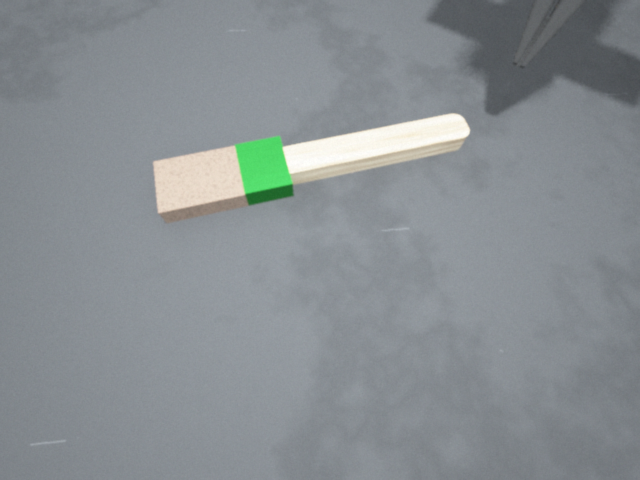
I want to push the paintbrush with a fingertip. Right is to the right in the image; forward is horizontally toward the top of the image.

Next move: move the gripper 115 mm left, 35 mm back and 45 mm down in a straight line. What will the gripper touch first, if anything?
The paintbrush
